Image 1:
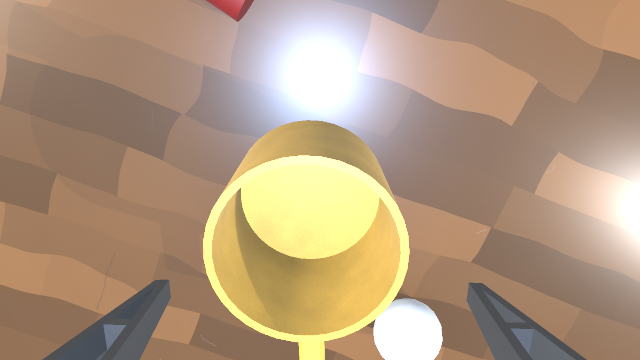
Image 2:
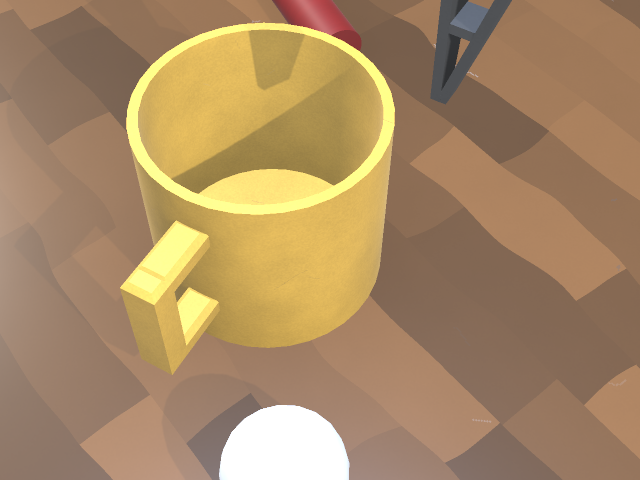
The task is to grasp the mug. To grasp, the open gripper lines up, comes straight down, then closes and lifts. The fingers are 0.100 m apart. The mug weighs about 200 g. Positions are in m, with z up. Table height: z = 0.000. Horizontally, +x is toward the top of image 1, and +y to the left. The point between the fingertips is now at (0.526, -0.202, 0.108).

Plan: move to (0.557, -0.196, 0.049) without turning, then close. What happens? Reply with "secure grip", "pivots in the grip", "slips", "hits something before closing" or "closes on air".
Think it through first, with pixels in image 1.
Open fingertips: (191, 155) and (420, 157)
Their height above the table: 0.049 m
Way in: clear.
The fingers overlap it by 0.026 m from their tips.
They meet a corner or a slope.
That's too steep for friction to hold.
Answer: slips

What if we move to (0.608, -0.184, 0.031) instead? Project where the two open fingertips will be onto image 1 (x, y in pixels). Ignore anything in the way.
(164, 32) and (391, 35)

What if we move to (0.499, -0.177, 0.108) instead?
(108, 356) and (390, 358)

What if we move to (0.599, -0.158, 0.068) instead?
(66, 57) and (336, 60)

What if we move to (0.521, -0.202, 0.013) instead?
(226, 204) and (413, 206)

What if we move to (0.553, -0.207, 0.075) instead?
(201, 181) and (460, 184)

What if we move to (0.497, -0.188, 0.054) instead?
(183, 283) and (396, 285)
